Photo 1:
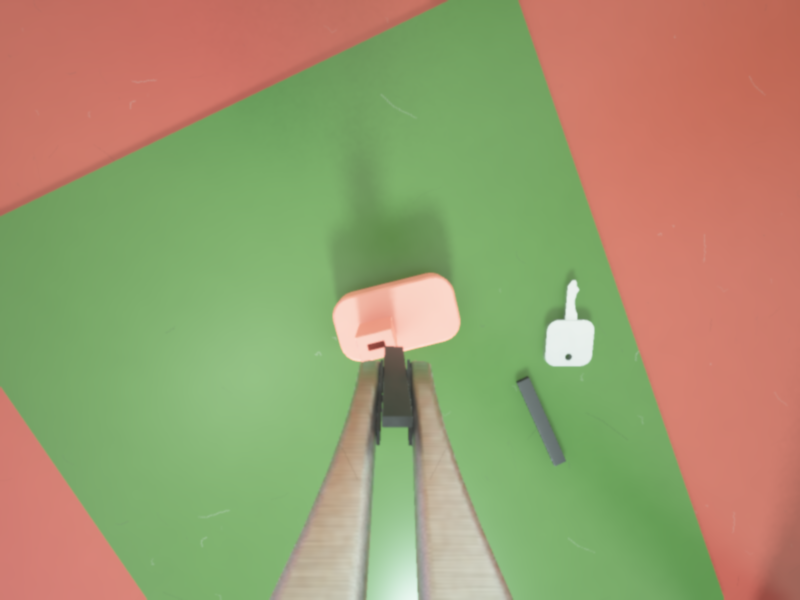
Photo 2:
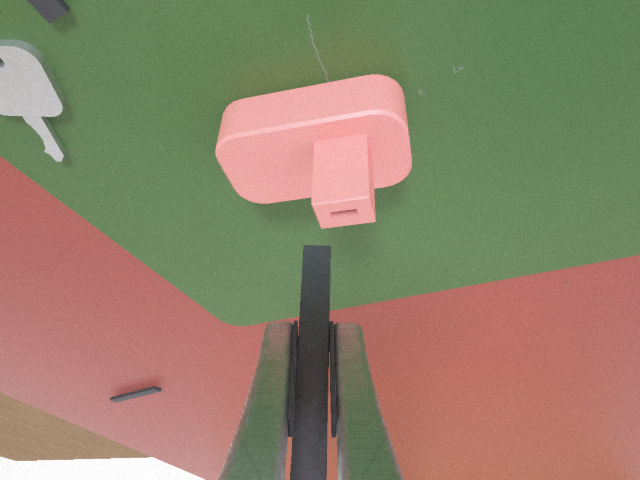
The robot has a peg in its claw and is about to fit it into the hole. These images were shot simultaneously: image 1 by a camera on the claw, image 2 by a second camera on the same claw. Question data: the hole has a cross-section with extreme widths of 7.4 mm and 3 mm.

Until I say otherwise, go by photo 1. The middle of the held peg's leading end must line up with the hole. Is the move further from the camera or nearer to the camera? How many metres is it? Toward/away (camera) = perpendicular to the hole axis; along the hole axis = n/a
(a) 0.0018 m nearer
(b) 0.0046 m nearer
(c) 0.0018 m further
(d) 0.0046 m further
c
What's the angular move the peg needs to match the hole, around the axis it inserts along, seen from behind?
15 degrees counterclockwise
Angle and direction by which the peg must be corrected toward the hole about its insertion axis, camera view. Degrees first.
15° counterclockwise
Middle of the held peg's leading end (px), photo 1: (393, 349)
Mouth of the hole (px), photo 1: (376, 345)
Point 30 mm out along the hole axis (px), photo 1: (373, 372)
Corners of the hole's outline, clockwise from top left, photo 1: (366, 344), (384, 340), (386, 347), (368, 351)
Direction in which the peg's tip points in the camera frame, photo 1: [-0.03, -0.16, 0.99]
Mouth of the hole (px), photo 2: (344, 214)
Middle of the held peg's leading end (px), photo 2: (317, 248)
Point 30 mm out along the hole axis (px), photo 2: (344, 314)
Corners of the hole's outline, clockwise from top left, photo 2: (329, 212), (356, 208), (358, 215), (332, 219)
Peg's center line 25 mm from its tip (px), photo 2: (313, 337)
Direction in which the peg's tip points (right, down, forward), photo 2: [0.03, -0.81, 0.58]
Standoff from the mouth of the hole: 0.0103 m
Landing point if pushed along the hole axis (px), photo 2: (318, 216)
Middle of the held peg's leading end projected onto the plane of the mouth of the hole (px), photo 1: (393, 342)
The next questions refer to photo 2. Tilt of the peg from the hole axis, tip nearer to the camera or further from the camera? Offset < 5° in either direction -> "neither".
neither
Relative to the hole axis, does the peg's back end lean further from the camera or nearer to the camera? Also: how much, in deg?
0°
